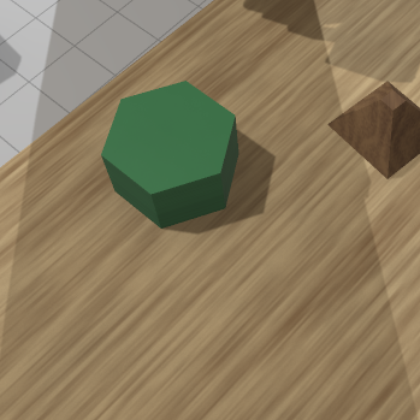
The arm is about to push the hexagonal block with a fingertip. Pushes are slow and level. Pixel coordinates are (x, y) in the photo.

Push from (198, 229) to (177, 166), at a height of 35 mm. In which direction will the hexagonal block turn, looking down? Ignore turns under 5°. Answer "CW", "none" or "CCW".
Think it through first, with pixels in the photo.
In the photo, it goes mostly up.
The center of mass is at (173, 154). Projected to the push's height, it's at (171, 142).
The push's line passes through the center of mass.
Pushing up, through the center of mass, slides it with almost no turn.
Answer: none
